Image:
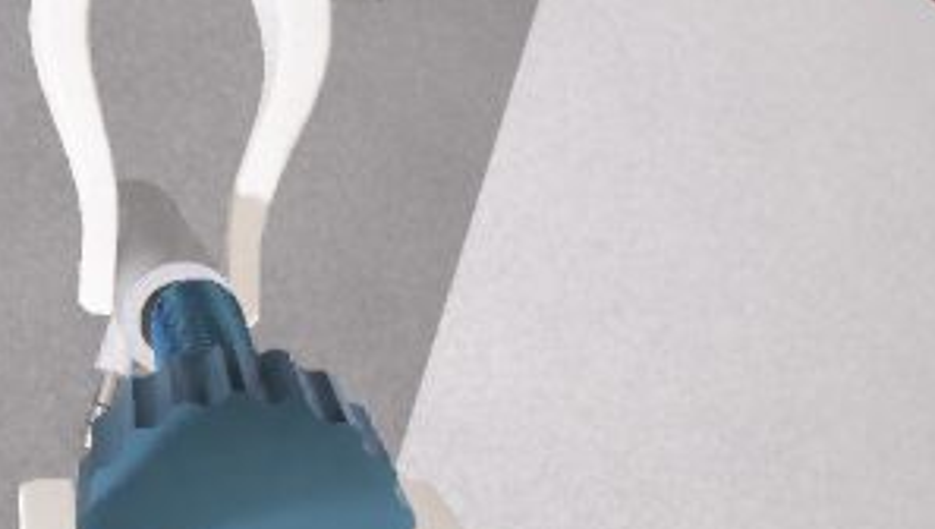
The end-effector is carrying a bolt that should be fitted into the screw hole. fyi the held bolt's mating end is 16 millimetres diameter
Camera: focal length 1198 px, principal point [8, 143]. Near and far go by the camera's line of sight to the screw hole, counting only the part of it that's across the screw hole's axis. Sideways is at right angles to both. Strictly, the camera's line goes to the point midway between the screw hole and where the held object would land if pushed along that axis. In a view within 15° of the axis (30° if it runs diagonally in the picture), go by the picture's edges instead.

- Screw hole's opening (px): [181, 320]
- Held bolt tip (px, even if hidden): [196, 319]
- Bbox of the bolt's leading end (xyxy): [154, 279, 239, 358]
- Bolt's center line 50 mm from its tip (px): [225, 455]
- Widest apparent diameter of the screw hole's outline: 84 px
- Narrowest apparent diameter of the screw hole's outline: 78 px
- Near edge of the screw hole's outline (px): [162, 285]
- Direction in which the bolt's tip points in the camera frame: [0.08, -0.22, 0.97]
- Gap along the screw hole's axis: 24.3 mm
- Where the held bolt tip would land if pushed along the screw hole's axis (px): [171, 274]
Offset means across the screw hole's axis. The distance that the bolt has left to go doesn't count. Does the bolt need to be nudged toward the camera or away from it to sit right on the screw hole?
Away from it
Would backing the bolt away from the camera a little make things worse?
No
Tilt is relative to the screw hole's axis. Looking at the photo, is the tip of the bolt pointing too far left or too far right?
It's pointing too far right.
